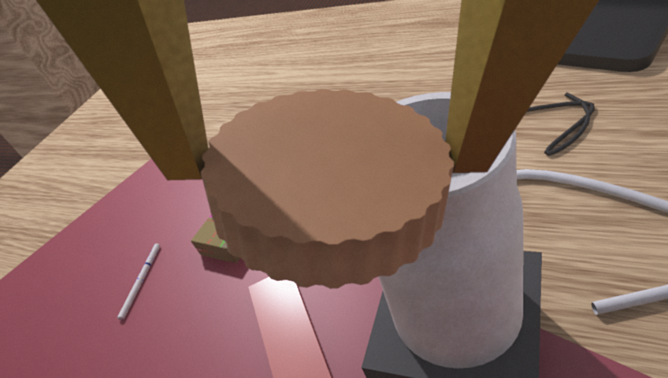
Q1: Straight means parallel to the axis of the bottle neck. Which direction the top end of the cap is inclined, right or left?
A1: It is inclined to the right.
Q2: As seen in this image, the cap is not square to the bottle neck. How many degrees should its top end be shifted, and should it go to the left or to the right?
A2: 14.5 degrees, to the left
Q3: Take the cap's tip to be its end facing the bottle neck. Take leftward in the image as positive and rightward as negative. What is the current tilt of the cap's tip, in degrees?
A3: 14.5°
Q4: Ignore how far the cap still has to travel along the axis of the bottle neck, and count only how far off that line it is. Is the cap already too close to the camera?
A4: Yes
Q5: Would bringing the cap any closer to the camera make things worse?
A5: Yes
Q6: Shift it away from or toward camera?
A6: Away
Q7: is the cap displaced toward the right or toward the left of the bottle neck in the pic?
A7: toward the left
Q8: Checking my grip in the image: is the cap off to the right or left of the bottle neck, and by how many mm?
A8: Left, 28.7 mm
